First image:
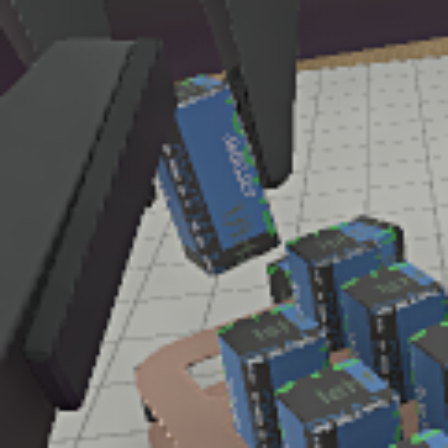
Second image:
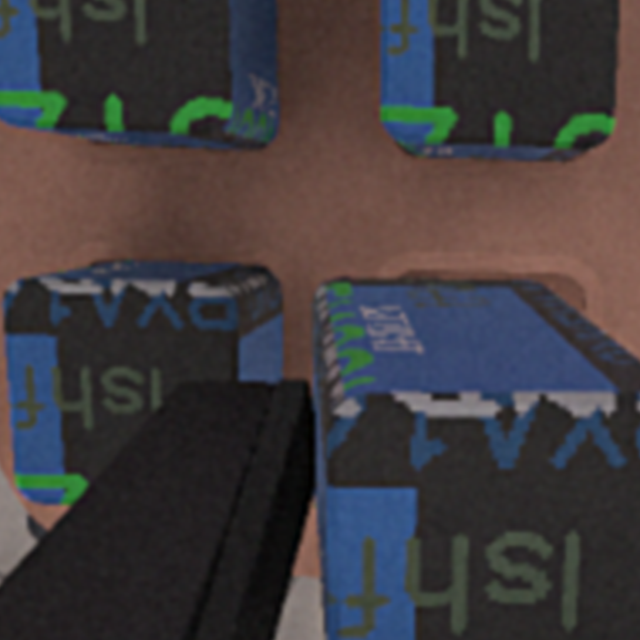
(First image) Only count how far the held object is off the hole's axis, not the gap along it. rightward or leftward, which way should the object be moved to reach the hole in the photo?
leftward

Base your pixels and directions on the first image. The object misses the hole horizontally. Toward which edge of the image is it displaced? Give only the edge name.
right

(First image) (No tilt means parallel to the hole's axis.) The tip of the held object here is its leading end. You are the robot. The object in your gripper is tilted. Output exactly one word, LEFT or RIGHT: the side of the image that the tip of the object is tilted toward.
RIGHT

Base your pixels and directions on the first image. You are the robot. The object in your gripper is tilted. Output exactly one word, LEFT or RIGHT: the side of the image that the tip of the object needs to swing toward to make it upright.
LEFT
